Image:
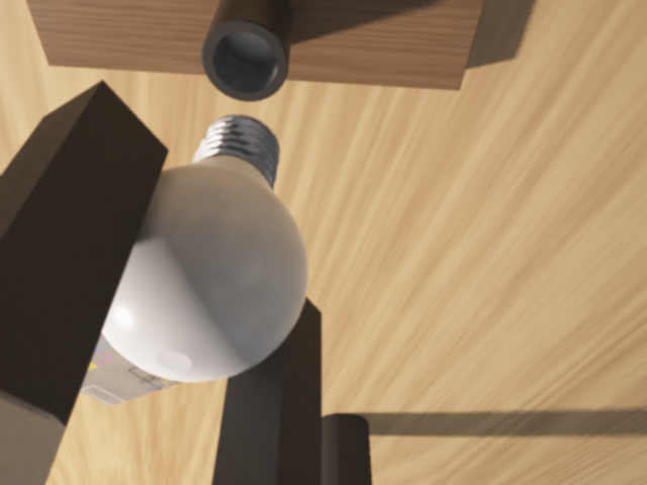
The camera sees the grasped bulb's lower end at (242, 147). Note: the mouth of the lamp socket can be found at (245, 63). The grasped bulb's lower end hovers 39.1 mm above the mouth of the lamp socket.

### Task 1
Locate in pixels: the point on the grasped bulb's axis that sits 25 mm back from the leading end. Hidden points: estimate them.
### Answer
(218, 221)

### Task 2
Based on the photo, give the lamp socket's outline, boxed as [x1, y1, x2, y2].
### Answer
[212, 31, 276, 92]

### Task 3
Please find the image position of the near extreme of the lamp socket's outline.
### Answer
(251, 33)

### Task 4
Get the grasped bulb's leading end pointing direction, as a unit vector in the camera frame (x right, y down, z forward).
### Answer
[0.05, -0.68, 0.73]

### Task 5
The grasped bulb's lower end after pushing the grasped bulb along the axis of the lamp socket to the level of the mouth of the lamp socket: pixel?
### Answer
(259, 63)

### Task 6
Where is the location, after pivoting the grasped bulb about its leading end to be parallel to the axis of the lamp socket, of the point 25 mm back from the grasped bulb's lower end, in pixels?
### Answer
(226, 227)

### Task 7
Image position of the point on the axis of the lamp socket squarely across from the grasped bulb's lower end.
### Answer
(224, 148)

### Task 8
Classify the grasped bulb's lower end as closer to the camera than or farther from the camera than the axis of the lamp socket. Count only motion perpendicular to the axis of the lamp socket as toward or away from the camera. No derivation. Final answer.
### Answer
closer

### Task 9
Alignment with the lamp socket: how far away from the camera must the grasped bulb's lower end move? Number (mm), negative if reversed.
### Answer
+1.4

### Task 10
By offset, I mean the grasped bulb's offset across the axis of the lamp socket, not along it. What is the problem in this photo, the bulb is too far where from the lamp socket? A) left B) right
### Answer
B

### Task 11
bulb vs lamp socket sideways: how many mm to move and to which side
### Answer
3.7 mm, left

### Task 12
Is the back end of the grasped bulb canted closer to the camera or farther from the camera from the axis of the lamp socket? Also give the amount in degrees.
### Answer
2.3° closer

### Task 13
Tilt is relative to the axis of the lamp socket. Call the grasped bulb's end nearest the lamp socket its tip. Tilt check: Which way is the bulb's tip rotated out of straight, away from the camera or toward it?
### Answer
The tip is rotated 2.3° away from the camera.

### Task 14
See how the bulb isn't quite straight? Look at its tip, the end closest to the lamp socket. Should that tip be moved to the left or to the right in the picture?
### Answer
Left

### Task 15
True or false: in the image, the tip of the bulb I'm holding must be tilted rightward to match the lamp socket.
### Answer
False
